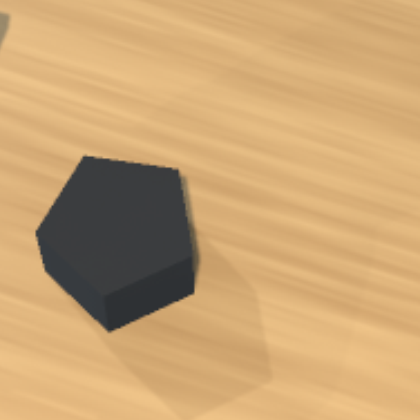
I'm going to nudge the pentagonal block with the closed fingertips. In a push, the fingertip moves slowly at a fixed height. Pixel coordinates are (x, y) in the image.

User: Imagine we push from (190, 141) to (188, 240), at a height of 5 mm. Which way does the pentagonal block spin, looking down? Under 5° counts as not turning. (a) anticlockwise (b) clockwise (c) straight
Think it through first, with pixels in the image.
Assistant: In the image, it goes mostly down.
The center of mass is at (121, 241). Projected to the push's height, it's at (122, 252).
The push's line passes right of the center of mass.
Pushing down, right of the center of mass, turns it clockwise.
Answer: b
